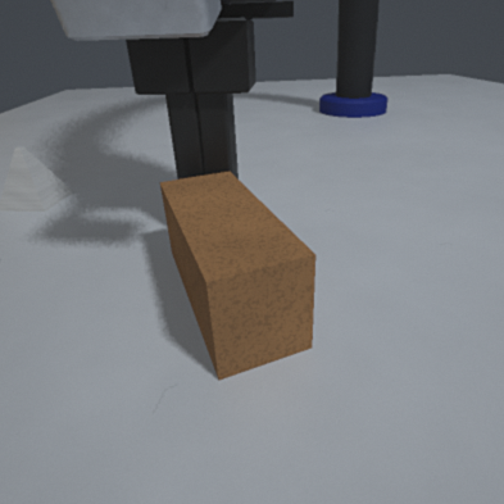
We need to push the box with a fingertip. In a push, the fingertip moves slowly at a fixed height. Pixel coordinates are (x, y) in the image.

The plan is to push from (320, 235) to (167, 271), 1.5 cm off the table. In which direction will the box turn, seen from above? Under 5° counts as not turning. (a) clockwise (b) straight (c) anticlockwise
c
